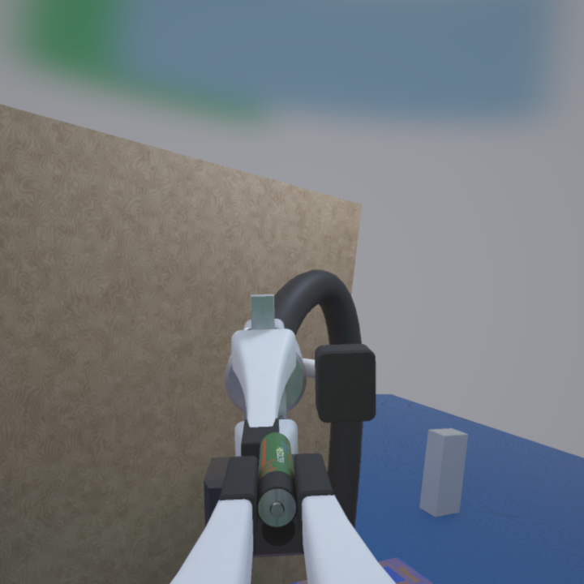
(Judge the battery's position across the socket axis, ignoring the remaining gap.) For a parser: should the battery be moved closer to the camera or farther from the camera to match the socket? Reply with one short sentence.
It should be moved farther from the camera.

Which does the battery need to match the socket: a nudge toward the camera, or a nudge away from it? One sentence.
It needs a nudge away from the camera.
